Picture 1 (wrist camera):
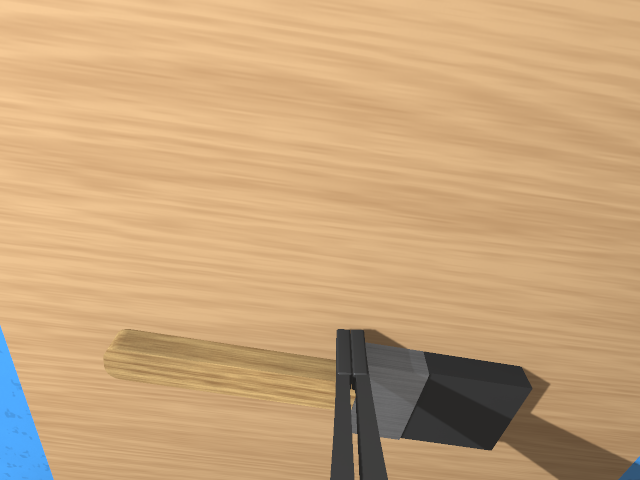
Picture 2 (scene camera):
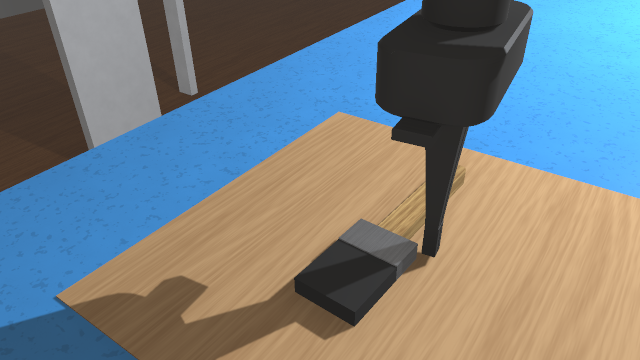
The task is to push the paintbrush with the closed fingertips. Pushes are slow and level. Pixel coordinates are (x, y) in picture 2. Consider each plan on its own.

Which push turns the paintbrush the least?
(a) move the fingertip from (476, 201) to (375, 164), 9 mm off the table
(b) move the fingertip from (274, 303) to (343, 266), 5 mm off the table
(b)

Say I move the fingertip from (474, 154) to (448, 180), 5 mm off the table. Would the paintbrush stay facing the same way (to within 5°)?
Yes

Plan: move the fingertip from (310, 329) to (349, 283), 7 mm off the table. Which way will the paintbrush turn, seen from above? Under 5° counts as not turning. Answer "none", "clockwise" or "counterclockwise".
none

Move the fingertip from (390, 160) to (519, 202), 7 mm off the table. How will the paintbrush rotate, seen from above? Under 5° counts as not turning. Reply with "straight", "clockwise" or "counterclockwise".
clockwise

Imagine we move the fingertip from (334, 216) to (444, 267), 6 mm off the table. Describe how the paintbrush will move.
It slides, and turns counterclockwise by about 35° (seen from above).

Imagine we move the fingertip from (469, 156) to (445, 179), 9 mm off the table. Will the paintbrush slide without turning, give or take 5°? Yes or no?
Yes

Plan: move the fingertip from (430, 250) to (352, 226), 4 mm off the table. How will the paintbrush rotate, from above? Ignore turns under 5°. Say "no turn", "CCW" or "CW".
CCW

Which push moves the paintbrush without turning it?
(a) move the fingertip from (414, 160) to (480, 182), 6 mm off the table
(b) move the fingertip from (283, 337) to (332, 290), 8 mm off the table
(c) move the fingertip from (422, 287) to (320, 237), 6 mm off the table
(b)

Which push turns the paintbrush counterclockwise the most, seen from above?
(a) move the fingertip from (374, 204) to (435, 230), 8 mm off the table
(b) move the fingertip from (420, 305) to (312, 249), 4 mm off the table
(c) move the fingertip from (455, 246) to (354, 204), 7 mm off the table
(c)
